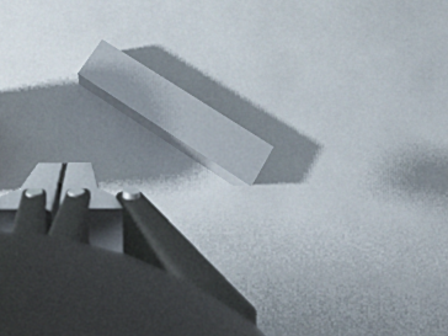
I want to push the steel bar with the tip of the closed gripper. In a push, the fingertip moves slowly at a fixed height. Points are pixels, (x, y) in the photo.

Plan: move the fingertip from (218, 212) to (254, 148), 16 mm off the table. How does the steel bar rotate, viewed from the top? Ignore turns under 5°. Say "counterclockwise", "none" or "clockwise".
counterclockwise
